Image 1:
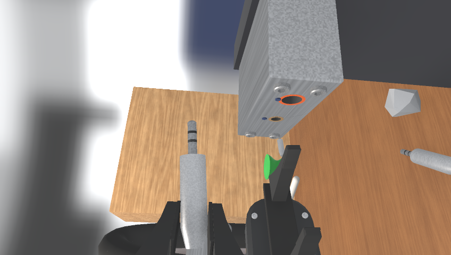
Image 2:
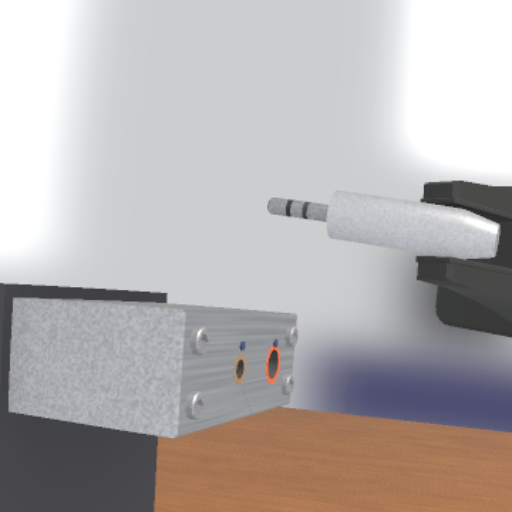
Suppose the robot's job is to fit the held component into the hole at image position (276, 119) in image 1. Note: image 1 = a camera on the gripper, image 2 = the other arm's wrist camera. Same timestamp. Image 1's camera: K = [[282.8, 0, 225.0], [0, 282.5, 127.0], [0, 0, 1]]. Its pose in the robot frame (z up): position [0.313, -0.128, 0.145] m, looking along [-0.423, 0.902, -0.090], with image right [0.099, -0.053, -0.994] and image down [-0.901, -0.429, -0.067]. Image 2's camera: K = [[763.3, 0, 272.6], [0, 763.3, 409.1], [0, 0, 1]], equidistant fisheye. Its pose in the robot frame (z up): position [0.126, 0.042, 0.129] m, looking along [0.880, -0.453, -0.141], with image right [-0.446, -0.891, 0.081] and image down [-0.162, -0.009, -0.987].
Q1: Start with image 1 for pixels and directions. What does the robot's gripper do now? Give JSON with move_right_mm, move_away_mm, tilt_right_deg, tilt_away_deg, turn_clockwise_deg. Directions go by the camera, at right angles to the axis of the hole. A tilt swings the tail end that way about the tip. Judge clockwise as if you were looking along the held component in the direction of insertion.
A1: {"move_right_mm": 33.8, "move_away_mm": 4.6, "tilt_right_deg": -5, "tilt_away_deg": -2, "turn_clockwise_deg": 0}
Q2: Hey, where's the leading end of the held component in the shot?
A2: [191, 121]
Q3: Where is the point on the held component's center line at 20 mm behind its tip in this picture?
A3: [193, 172]
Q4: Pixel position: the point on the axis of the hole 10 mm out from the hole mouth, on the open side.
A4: [276, 142]
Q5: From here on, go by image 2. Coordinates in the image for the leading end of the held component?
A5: [269, 205]
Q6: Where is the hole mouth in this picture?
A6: [239, 369]
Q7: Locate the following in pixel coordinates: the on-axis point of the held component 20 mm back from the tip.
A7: [363, 218]
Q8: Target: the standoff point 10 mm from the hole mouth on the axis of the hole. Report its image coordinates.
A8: [285, 374]
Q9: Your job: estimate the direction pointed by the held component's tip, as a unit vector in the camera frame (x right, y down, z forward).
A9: [-0.92, -0.22, 0.34]
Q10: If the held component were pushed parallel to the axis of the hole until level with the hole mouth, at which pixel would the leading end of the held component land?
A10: [253, 204]
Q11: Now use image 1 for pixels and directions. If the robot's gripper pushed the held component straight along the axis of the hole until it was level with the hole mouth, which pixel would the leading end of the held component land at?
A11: [192, 112]
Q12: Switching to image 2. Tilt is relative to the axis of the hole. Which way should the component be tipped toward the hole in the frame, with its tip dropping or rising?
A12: dropping
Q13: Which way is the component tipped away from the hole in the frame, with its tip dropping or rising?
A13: rising
